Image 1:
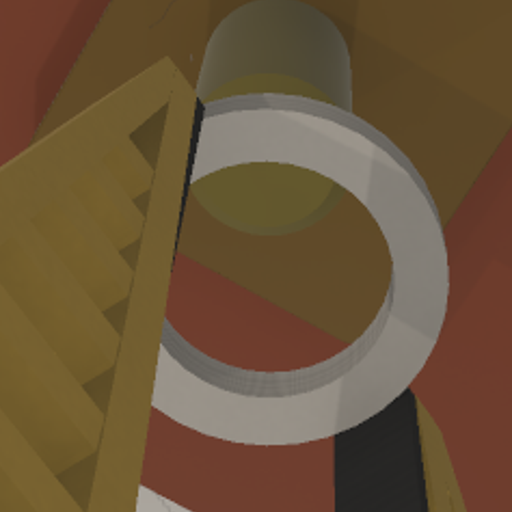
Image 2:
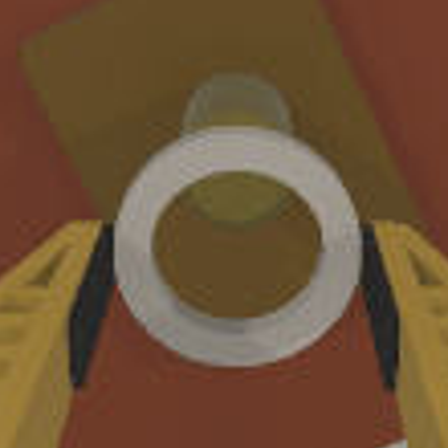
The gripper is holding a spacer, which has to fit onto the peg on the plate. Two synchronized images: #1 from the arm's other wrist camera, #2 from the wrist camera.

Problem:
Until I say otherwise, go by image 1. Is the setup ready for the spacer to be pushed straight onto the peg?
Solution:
Yes. It's lined up and straight, so guide it straight on.
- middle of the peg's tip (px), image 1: (267, 161)
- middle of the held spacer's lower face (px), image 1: (269, 259)
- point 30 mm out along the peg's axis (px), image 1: (255, 277)
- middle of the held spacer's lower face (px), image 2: (237, 242)
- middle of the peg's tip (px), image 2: (236, 175)
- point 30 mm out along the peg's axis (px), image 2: (236, 236)
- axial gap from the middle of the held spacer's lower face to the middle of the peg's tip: 28.1 mm
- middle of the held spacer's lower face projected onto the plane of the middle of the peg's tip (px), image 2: (237, 184)
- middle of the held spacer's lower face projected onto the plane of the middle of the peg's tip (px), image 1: (277, 154)

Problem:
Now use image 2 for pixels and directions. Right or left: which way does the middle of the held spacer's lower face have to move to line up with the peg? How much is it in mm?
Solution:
left, 0.1 mm
